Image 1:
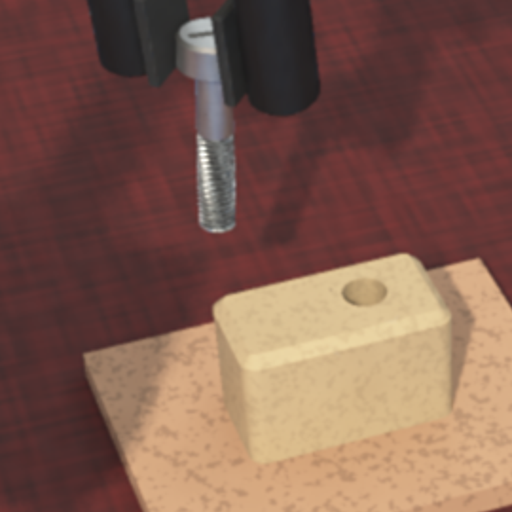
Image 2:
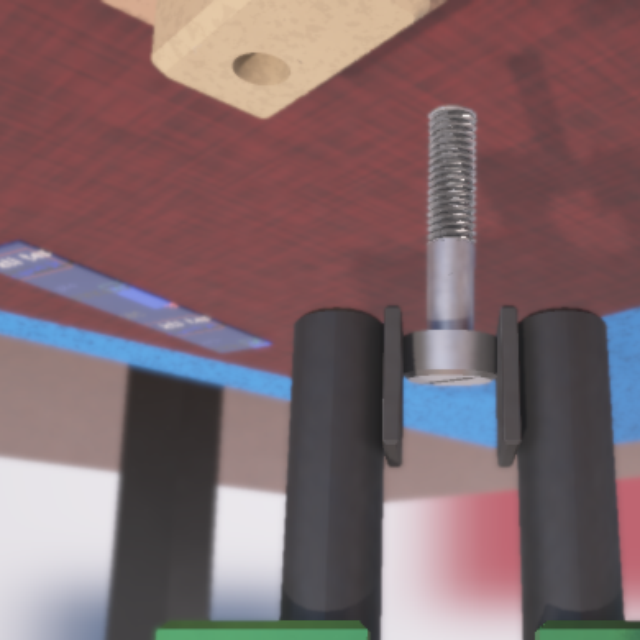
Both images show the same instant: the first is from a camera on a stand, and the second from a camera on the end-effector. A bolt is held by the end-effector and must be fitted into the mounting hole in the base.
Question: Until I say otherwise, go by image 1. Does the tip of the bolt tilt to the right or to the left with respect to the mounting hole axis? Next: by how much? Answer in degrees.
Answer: Left, 4 degrees
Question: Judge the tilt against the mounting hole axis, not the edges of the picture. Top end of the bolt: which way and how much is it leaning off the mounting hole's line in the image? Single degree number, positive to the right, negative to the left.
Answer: 4°
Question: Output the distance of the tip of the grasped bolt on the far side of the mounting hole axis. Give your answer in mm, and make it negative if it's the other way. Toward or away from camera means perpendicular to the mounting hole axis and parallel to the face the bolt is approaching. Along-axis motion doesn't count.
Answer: 10
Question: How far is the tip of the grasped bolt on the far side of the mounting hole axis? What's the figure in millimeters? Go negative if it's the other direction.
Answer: 10
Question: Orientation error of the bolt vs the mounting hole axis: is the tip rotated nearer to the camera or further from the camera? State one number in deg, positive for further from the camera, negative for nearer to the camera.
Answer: -6
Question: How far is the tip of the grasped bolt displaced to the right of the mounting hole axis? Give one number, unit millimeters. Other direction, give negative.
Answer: -23
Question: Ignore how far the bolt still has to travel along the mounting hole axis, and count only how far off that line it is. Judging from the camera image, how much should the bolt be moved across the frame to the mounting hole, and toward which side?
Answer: 23 mm toward the right
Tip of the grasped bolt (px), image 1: [217, 223]
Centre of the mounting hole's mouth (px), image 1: [364, 292]
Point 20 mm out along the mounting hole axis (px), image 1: [359, 190]
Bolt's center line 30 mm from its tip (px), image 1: [213, 53]
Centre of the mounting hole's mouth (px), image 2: [261, 69]
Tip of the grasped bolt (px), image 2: [452, 114]
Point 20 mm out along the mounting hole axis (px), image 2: [253, 212]
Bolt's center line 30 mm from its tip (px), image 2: [449, 352]
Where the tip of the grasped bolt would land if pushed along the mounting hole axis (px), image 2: [452, 56]
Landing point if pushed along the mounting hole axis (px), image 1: [221, 263]
